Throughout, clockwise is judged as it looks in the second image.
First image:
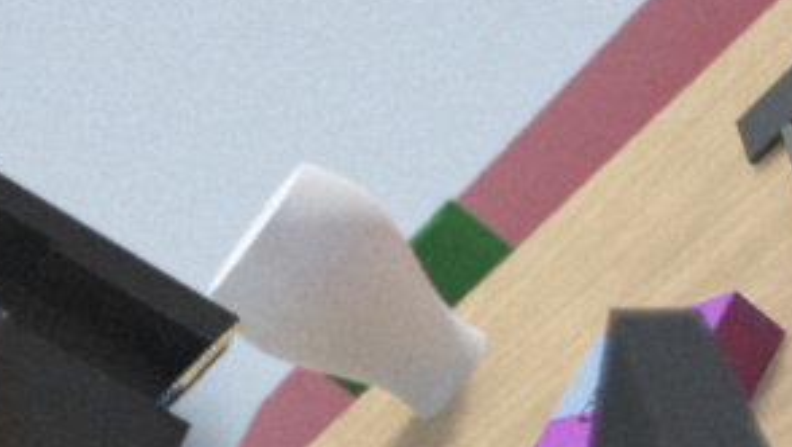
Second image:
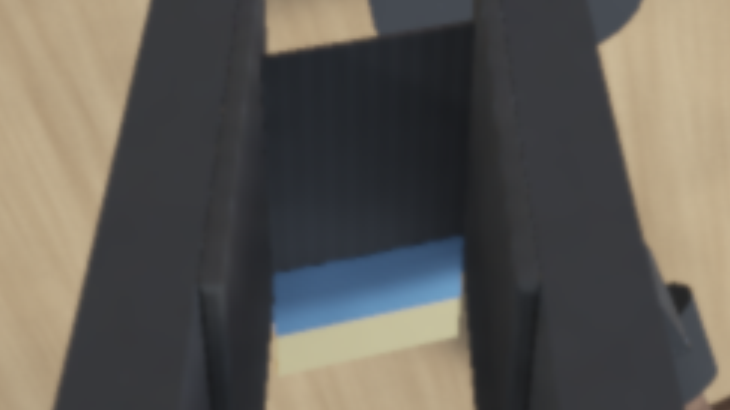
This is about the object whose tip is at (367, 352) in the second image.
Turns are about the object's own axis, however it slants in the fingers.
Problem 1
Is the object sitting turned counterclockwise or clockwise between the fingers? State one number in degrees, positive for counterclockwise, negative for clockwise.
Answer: 15.6
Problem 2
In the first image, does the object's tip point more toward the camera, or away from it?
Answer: Toward
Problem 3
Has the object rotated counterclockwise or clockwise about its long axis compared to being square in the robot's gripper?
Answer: Counterclockwise
